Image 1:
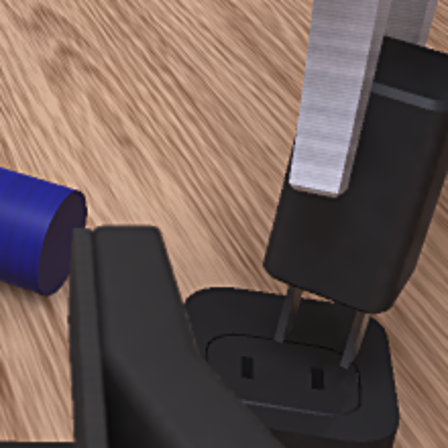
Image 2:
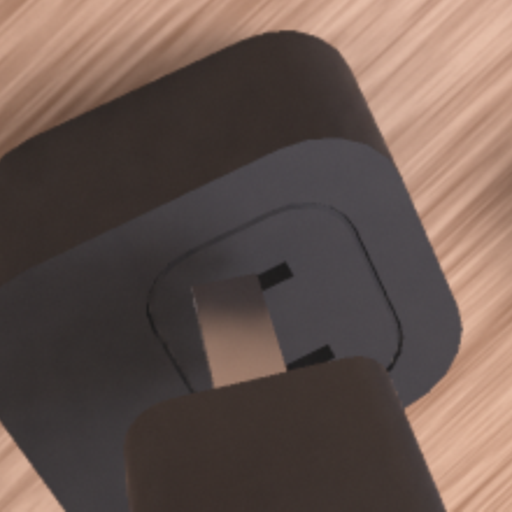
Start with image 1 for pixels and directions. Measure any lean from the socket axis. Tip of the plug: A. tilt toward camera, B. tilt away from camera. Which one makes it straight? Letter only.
A
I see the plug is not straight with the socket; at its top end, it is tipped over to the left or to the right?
It is tipped to the right.
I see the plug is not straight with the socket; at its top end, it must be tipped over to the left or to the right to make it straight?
It must be tipped to the left.
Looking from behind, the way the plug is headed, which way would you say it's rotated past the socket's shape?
Clockwise.
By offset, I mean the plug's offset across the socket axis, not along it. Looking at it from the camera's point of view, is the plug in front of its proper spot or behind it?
behind
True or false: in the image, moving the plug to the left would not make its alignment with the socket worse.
True
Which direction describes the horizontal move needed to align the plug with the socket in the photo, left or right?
Left
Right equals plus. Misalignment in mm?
4.7 mm
